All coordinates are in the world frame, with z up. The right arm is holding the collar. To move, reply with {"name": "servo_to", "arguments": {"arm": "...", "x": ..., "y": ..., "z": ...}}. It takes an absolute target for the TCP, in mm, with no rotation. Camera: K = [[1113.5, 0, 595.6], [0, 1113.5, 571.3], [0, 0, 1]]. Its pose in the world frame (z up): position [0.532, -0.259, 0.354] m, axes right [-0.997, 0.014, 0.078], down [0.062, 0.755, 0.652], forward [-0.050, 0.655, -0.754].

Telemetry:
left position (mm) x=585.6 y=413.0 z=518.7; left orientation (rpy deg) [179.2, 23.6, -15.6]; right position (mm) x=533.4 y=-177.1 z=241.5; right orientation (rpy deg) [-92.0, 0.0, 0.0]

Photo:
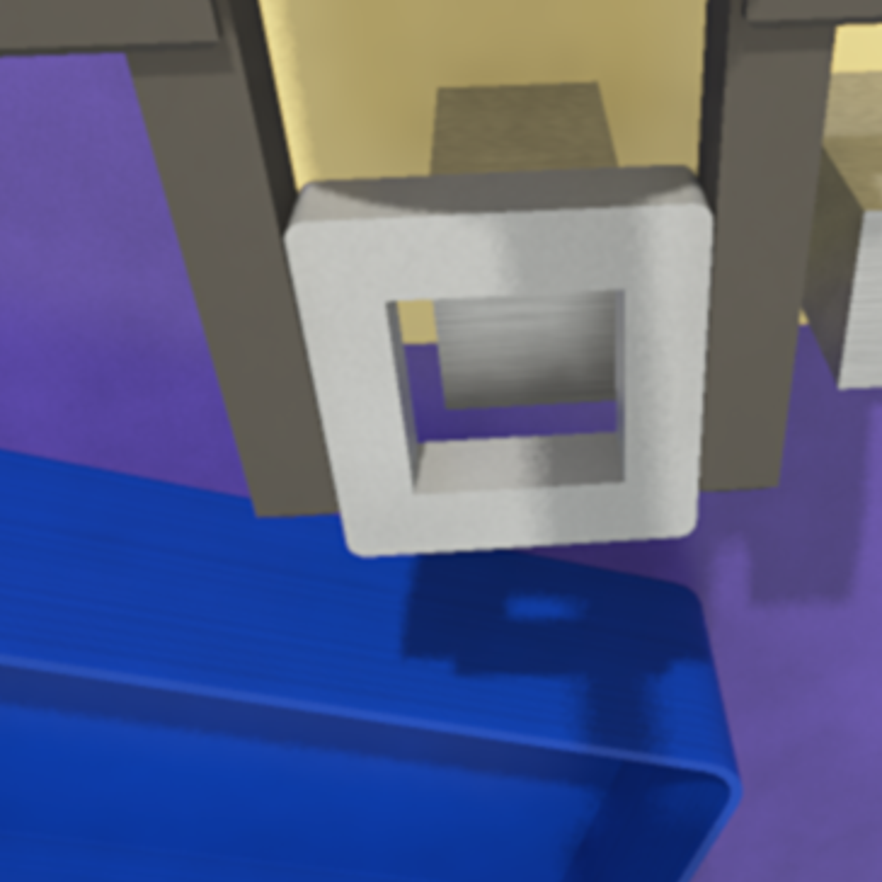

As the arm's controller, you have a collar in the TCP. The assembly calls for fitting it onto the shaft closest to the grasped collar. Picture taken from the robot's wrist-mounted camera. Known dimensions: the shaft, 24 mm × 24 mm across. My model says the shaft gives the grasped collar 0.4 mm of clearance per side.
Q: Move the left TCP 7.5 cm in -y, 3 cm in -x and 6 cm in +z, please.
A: {"name": "servo_to", "arguments": {"arm": "left", "x": 555.6, "y": 338.0, "z": 578.7}}

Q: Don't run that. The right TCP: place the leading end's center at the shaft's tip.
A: {"name": "servo_to", "arguments": {"arm": "right", "x": 530.4, "y": -177.3, "z": 235.2}}
